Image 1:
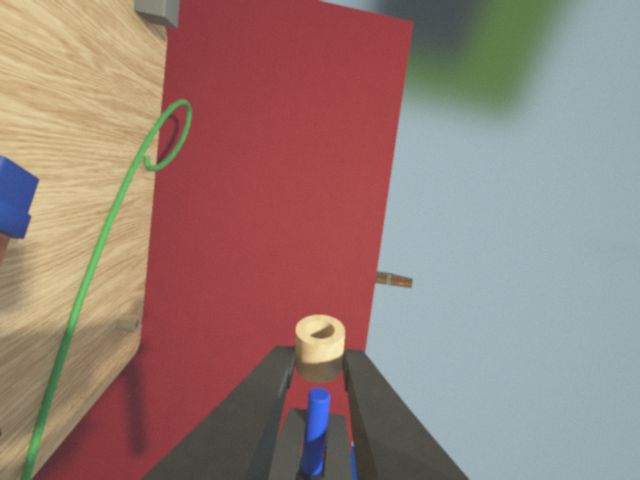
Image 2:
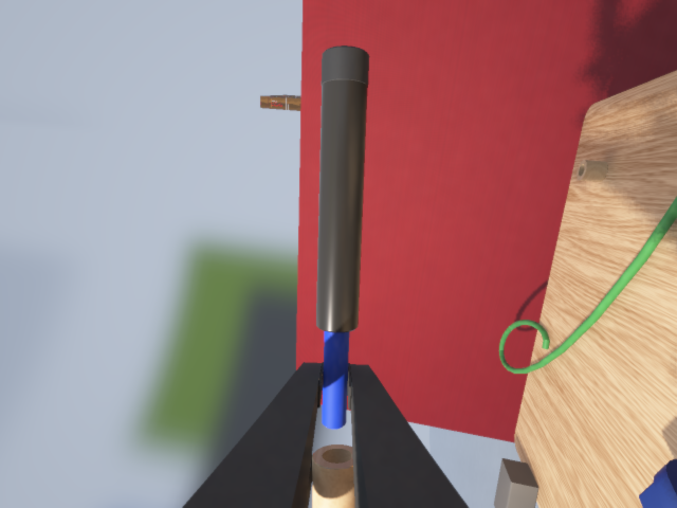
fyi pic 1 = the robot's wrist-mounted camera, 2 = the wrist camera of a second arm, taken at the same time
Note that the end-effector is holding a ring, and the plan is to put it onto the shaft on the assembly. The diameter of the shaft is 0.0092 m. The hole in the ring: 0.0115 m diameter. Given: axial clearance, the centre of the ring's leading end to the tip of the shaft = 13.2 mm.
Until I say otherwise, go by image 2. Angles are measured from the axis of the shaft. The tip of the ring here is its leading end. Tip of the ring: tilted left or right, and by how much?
Left by 2°
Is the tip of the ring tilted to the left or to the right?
The tip is tilted to the left.
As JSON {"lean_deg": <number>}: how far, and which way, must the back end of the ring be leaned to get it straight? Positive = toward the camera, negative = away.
{"lean_deg": -9}
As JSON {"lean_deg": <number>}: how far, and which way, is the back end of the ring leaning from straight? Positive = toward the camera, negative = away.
{"lean_deg": 9}
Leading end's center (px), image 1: x=318, y=365
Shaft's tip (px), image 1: x=319, y=393
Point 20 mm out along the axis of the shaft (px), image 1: x=324, y=351
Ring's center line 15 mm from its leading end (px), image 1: x=320, y=336
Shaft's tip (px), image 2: x=334, y=423
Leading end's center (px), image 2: x=337, y=455
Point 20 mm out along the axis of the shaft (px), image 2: x=332, y=471
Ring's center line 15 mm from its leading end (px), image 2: x=337, y=495
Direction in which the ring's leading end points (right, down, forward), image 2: [-0.01, -1.00, 0.03]
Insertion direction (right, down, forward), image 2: [0.03, -0.99, -0.13]
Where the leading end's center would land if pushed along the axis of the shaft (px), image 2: x=338, y=423
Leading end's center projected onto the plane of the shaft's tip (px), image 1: x=315, y=393
